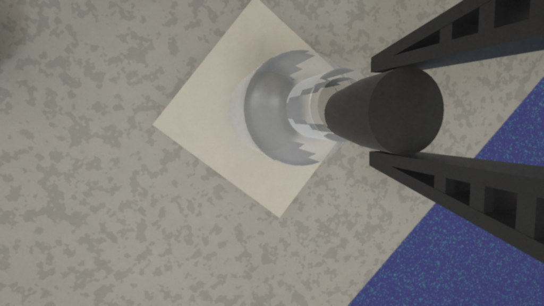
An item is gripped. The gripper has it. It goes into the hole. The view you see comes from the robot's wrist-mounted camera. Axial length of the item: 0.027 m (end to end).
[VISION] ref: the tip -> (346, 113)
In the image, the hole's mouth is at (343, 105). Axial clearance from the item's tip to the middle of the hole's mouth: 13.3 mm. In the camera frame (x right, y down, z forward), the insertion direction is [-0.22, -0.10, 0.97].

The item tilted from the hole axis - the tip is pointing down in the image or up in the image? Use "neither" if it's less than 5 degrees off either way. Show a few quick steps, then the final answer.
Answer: Tip at (346, 113)
20 mm back along its center line: (387, 112)
If it were straight, that would be at (384, 112)
The difference has a component of 0.1 px up in the image
At about 4.33 px/mm, that's 0.1 / 4.33 = 0.0 mm
Its rear end leans asin(0.0 / 20) = 0° that way
Final answer: neither

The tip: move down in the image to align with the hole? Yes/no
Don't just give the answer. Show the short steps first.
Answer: Tip at (346, 113), hole at (343, 105)
Gap along the axis ≈ 13.3 mm
Pushed straight in, it lands at (328, 113)
Its miss has a component of 7.5 px down in the image
Scale that way ≈ 3.05 px/mm
Offset = 7.5 / 3.05 = 2.5 mm
Final answer: no

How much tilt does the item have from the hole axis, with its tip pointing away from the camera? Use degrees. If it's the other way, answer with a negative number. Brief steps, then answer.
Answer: If it were straight, the item would be seen about 25° from end-on
It's seen about 28° from end-on
Its rear end leans 28 - 25 = 3° away from the camera, so its tip points towards the camera
Final answer: -3

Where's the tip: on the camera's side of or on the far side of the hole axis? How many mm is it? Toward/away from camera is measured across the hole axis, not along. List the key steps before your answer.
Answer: Tip at (346, 113), hole at (343, 105)
Gap along the axis ≈ 13.3 mm
Pushed straight in, it lands at (328, 113)
Its miss has a component of 15.5 px towards the camera
Scale that way ≈ 2.83 px/mm
Offset = 15.5 / 2.83 = 5.5 mm
Final answer: camera's side, 5.5 mm
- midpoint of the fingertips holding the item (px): (385, 112)
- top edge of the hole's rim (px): (343, 77)
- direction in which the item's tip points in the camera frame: [-0.26, -0.10, 0.96]
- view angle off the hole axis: 25 degrees
